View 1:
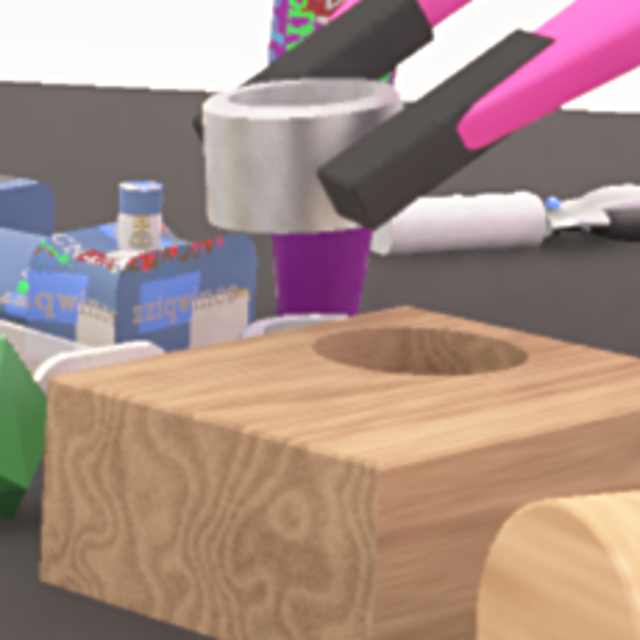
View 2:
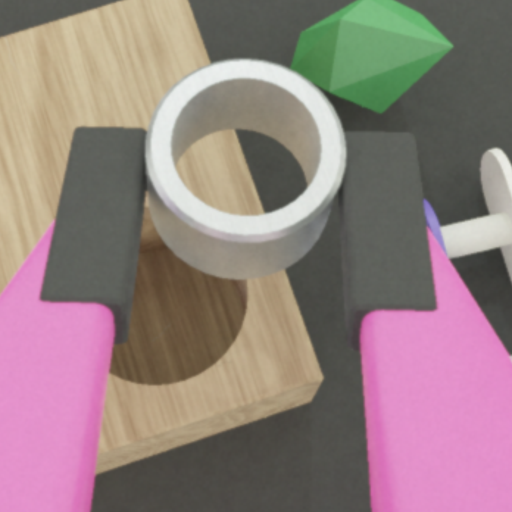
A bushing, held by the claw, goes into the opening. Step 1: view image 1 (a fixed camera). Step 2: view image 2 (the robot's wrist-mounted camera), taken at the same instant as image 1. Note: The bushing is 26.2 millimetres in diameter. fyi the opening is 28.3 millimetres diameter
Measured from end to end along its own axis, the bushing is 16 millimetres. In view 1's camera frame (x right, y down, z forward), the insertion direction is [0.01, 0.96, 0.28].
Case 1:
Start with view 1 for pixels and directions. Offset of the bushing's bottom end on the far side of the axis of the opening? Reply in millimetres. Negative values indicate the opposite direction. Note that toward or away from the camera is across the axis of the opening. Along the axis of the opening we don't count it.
5.1
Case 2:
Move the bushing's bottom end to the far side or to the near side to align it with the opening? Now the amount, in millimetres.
near side, 5.1 mm
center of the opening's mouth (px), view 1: x=419, y=351
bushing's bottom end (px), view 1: x=306, y=213
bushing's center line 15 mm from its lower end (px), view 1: x=302, y=103
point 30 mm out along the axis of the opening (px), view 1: x=434, y=130
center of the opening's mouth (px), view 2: x=156, y=294
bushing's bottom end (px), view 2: x=239, y=191
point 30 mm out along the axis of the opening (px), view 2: x=143, y=244
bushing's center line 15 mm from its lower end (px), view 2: x=245, y=149
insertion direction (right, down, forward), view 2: [0.00, 0.28, 0.96]
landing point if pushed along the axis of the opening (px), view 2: x=237, y=224
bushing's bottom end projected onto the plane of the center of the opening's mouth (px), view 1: x=299, y=336
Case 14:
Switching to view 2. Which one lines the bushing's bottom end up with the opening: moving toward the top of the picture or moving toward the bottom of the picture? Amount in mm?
down, 11.1 mm
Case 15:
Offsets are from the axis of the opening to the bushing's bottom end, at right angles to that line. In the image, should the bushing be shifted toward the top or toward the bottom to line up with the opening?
Toward the bottom
